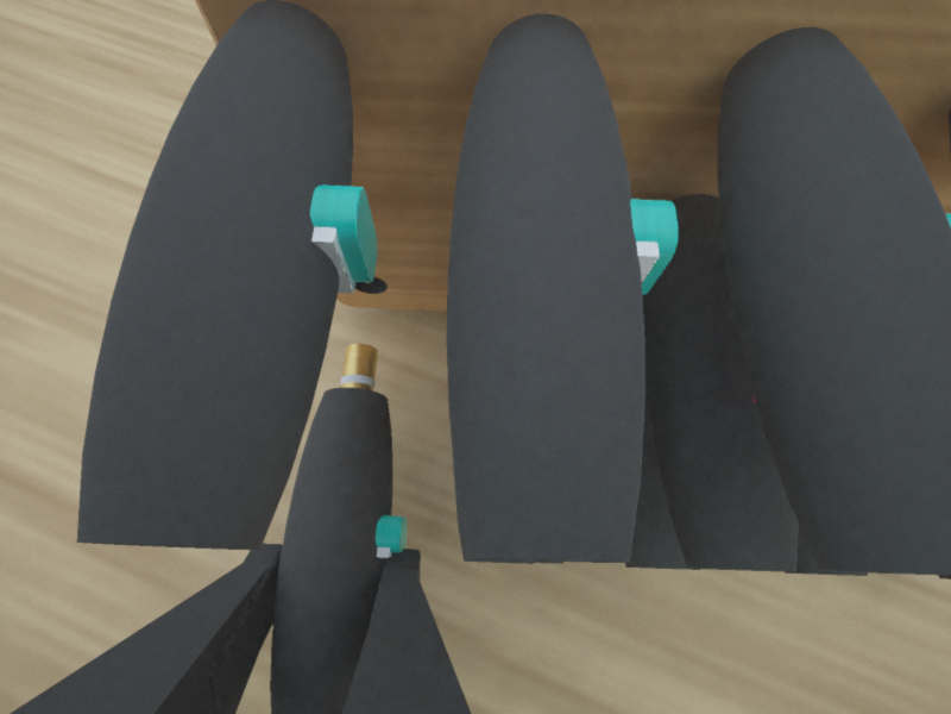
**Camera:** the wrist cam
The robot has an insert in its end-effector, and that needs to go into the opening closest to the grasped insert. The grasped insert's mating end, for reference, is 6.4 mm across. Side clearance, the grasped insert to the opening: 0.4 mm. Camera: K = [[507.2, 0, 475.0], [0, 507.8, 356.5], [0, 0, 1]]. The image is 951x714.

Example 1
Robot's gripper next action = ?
It's lined up and straight, so guide it straight in.
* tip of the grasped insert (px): [362, 349]
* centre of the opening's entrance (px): [369, 284]
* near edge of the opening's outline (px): [370, 276]
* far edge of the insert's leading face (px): [361, 355]
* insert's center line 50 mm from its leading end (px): [325, 634]
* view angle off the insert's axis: 67.9°
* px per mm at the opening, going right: 4.9
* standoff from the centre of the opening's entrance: 14.5 mm
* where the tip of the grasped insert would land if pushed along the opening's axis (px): [370, 285]
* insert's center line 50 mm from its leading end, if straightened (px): [325, 634]
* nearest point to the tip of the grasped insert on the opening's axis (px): [360, 348]
